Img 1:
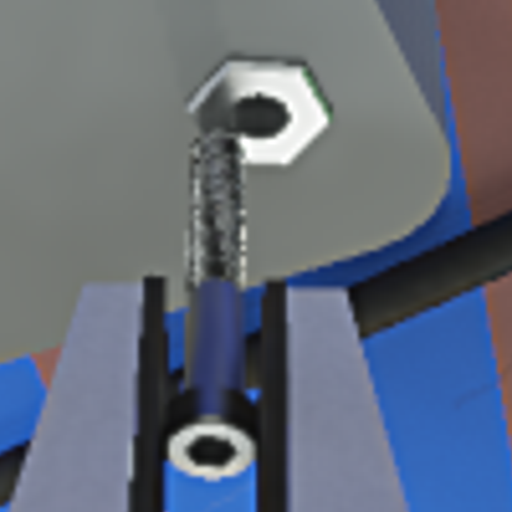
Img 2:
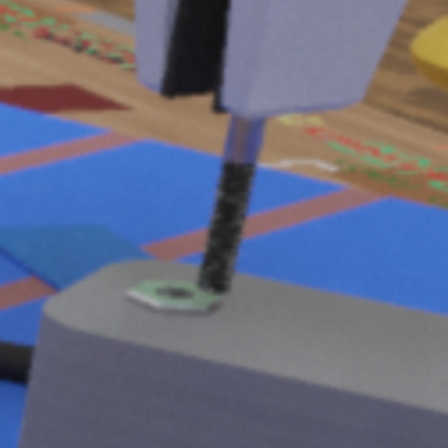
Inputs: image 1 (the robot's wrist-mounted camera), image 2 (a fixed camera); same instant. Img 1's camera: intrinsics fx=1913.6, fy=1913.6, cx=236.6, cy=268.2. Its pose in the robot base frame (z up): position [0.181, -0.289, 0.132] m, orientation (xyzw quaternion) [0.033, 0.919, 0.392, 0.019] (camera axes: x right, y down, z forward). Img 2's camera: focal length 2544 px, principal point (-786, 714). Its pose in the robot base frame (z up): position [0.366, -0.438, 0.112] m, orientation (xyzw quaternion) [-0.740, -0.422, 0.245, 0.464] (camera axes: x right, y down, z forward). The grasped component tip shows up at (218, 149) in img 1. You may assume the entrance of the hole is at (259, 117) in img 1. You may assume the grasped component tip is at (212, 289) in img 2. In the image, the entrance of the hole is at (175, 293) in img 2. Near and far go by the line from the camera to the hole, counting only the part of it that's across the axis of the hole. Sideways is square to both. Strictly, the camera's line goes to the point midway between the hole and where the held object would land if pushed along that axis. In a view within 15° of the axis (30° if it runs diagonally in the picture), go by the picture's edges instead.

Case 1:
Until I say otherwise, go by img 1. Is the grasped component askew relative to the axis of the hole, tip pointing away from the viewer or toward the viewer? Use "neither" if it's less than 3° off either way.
neither

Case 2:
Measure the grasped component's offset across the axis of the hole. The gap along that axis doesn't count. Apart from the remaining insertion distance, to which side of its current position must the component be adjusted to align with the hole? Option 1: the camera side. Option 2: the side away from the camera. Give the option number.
1

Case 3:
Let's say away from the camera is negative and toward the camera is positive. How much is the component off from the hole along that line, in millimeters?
-2 mm

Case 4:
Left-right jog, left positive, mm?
-3 mm

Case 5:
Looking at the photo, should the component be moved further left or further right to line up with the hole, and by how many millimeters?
Further right, 3 mm
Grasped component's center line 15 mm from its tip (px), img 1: (214, 301)
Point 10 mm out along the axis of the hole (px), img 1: (259, 214)
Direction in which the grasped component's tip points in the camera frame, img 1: [0.01, -0.72, 0.69]
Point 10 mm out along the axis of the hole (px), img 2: (193, 206)
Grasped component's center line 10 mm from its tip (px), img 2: (231, 202)
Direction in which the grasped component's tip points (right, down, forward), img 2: [-0.03, 0.89, 0.45]
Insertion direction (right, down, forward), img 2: [-0.03, 0.89, 0.45]
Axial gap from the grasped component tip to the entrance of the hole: 1 mm
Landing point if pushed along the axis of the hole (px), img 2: (211, 298)
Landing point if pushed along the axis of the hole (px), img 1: (218, 141)
